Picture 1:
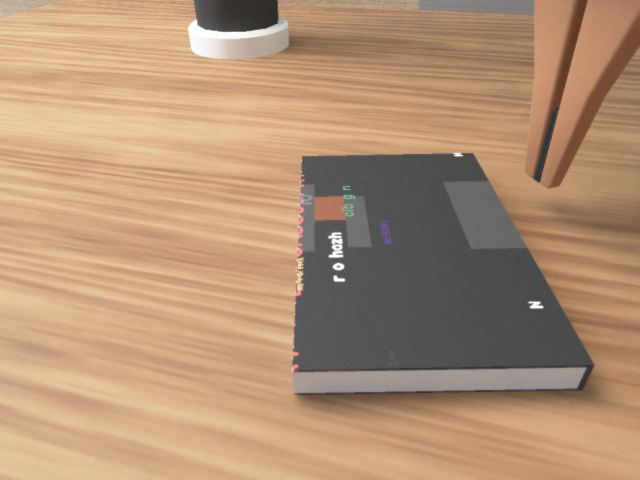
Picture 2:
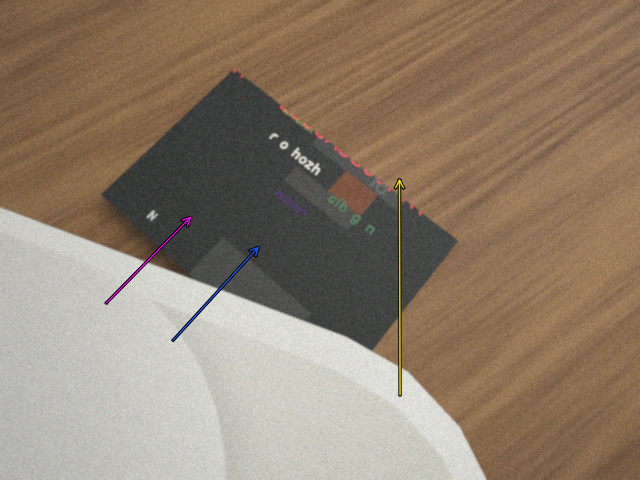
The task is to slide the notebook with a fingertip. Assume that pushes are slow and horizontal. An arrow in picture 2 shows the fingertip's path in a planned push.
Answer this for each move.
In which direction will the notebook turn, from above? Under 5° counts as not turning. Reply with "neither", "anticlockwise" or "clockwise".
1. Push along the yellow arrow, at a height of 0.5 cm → anticlockwise
